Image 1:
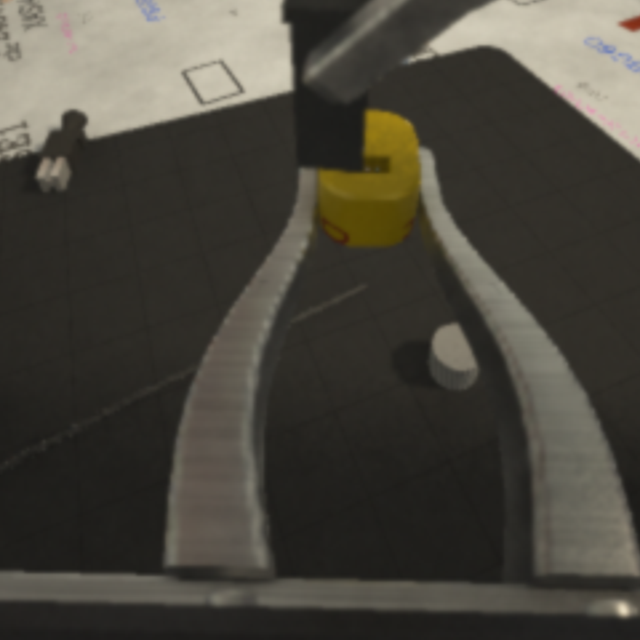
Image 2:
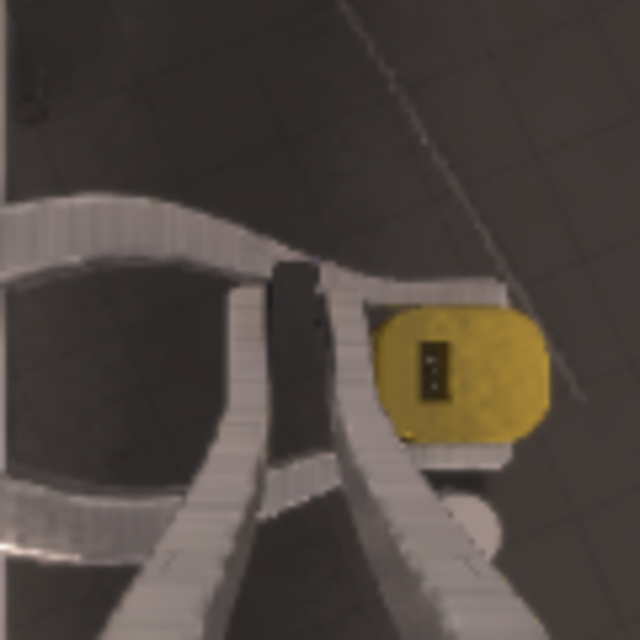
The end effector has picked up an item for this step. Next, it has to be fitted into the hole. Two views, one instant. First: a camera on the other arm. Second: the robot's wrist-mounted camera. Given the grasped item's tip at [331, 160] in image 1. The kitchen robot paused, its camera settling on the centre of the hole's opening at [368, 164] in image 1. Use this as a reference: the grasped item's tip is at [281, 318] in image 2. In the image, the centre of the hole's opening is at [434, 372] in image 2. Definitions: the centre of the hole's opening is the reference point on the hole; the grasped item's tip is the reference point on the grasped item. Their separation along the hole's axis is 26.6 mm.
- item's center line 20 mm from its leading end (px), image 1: [331, 38]
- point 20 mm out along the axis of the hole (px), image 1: [373, 87]
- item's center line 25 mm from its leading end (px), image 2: [293, 309]
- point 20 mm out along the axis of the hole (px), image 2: [462, 373]
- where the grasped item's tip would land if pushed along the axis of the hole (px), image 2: [273, 324]
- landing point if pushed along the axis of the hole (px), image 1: [331, 268]

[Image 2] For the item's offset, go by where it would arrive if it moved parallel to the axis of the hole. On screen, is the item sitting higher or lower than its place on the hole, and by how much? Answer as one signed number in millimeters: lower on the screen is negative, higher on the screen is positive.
+7 mm

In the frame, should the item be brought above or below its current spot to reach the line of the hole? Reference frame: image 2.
Below

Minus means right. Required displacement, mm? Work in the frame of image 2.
-25 mm

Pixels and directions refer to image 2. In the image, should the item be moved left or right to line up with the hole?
Right

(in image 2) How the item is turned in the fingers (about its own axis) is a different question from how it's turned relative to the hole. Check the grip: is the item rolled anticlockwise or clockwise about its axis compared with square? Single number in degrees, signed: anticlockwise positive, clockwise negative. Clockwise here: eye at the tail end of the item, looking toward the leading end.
-5

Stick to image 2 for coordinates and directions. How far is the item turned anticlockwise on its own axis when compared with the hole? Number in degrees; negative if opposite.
-5

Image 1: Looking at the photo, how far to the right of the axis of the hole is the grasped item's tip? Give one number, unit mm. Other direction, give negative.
-6
